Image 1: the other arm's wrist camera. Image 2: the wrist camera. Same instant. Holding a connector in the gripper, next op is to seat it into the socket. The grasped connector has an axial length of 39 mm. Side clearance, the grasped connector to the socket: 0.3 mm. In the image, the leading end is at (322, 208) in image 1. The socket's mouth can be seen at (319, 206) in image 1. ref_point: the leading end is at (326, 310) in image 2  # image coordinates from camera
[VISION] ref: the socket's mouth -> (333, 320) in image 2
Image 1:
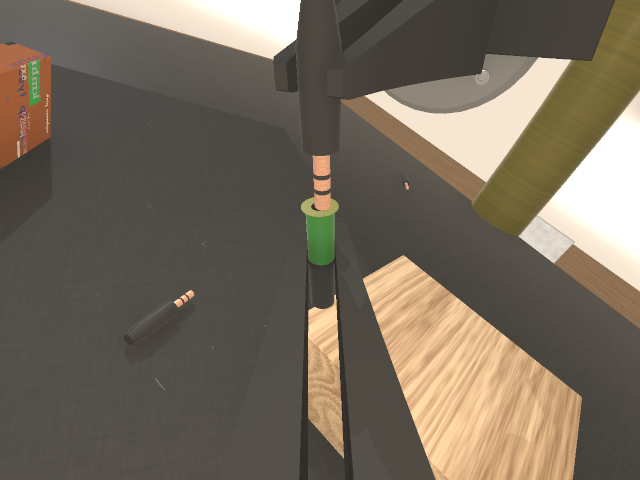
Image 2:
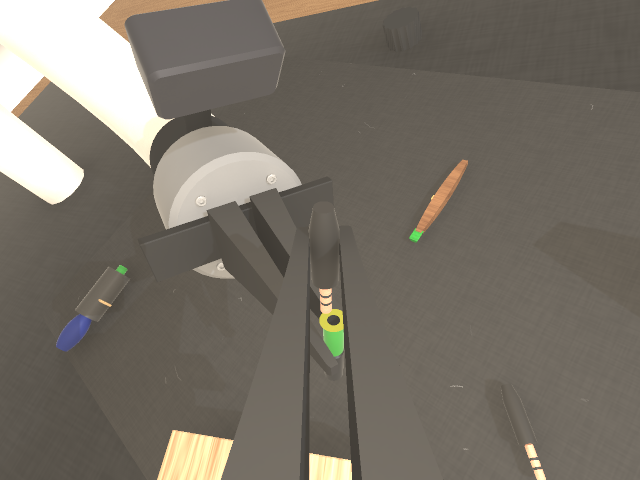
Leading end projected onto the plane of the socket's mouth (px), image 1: (322, 214)
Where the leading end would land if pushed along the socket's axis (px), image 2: (326, 313)
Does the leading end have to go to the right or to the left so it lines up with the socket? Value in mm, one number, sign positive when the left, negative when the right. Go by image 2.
-2.2
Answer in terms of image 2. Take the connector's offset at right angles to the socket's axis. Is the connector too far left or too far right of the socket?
left
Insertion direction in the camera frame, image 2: [0.03, 0.74, 0.67]
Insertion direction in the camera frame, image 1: [0.03, 0.78, 0.62]
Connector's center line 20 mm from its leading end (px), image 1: (320, 117)
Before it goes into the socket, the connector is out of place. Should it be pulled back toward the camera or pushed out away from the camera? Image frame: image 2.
Pulled back
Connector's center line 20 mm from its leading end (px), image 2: (324, 264)
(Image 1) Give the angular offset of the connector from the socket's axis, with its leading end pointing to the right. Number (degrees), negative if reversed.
0.0
